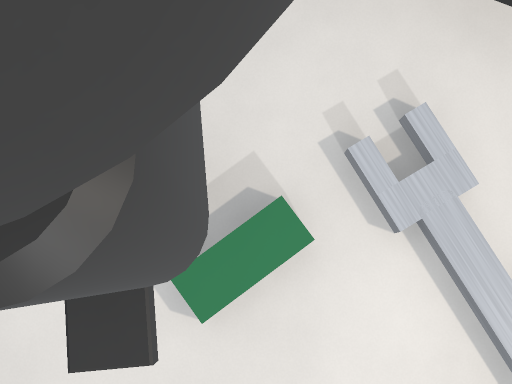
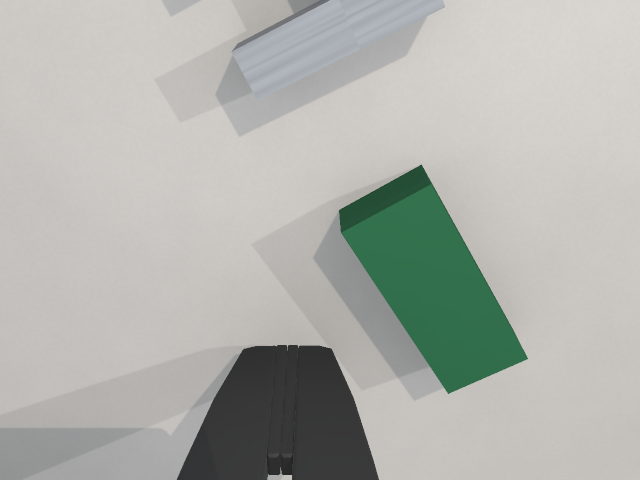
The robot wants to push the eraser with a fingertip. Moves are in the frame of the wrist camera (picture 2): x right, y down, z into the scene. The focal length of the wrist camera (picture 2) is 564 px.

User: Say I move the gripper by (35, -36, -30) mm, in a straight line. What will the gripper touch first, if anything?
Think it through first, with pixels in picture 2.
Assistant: Path of the gripper's tip: (288, 353) to (463, 195)
Height above the table: 4 mm to 14 mm
After 21 mm, a finger hits the eraser at (390, 305).
Answer: The eraser
